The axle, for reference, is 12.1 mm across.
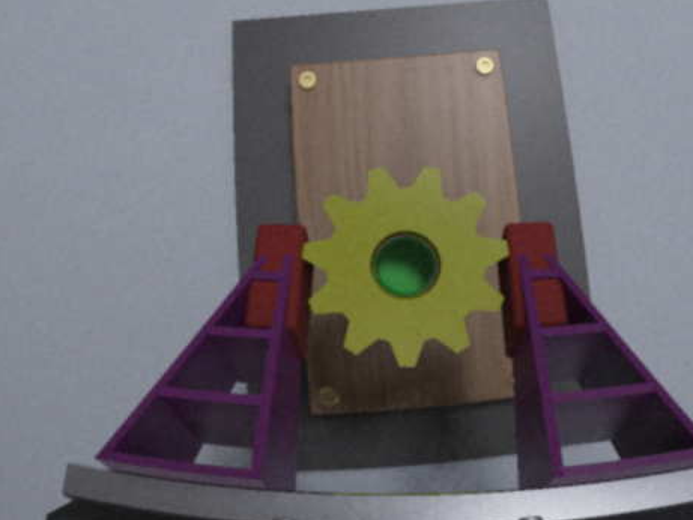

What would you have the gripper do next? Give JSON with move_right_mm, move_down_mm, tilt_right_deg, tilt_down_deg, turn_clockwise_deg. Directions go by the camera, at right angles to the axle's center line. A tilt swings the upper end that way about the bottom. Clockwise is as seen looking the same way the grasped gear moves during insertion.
{"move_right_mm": 0.0, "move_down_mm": 0.0, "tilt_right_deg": 0, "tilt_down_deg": 0, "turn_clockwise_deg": 0}
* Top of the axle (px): (405, 266)
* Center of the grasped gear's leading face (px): (405, 266)
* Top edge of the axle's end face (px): (405, 240)
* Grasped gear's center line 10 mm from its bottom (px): (405, 265)
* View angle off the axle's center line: 1 degree
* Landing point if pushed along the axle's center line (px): (405, 266)
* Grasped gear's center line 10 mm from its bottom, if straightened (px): (405, 265)
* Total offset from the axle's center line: 0.0 mm
